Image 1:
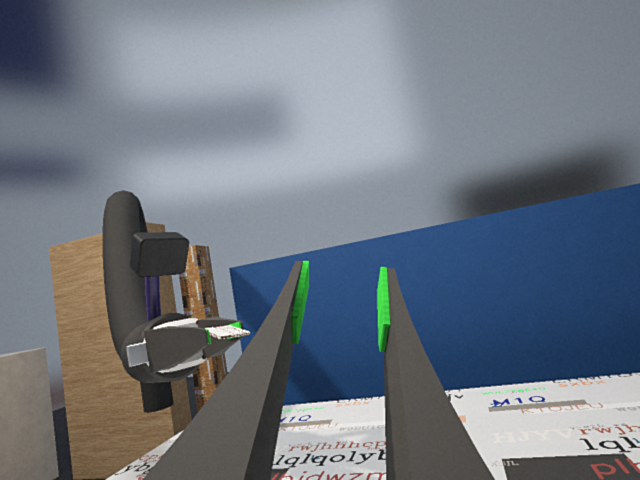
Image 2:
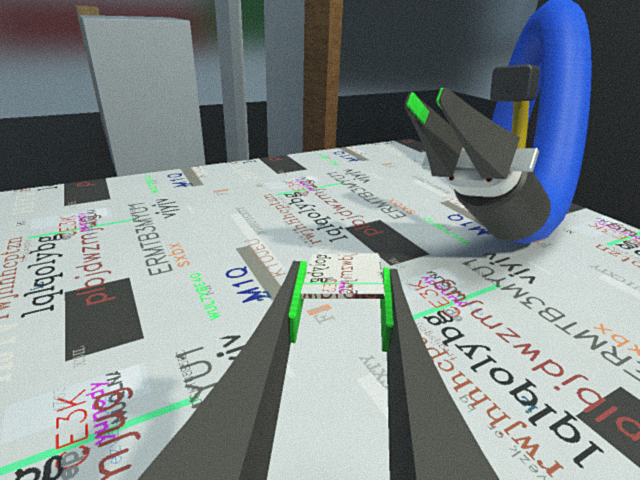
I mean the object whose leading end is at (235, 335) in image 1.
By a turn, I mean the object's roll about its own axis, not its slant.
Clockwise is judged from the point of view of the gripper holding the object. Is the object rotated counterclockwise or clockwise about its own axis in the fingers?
Counterclockwise
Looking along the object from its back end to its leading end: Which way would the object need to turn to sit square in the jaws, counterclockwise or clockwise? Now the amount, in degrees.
5° clockwise
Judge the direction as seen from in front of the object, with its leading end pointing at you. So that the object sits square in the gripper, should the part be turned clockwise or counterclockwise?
Counterclockwise
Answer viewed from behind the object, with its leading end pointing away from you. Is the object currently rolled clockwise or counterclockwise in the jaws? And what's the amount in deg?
5° counterclockwise
